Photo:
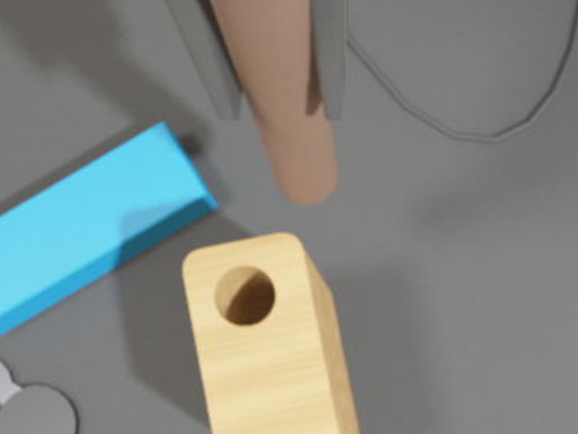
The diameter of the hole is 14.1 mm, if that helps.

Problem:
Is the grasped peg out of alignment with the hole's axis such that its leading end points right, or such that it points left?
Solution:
Left
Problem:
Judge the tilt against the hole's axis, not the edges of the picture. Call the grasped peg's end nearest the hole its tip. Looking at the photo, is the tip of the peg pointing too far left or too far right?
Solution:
It's pointing too far left.
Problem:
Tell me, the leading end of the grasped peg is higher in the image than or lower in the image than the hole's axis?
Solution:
Higher
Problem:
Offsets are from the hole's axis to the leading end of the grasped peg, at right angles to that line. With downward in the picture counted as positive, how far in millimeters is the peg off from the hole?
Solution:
-25.8 mm
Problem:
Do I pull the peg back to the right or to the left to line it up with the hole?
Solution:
left
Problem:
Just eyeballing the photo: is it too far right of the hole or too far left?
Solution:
It's too far right.
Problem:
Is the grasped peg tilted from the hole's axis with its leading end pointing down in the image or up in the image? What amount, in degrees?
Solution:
Down, 1°
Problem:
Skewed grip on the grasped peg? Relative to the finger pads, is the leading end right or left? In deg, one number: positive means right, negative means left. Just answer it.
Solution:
-3
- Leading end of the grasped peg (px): (306, 174)
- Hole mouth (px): (245, 296)
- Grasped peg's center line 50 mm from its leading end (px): (281, 75)
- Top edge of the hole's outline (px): (245, 265)
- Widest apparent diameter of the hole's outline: 63 px
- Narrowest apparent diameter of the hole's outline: 61 px
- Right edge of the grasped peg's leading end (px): (337, 174)
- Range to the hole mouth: 21.2 cm
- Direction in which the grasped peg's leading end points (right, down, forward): [-0.05, 0.10, 0.99]
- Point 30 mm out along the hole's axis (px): (213, 269)
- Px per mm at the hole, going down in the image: 4.4
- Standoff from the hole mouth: 0.68 cm
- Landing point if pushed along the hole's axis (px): (310, 183)
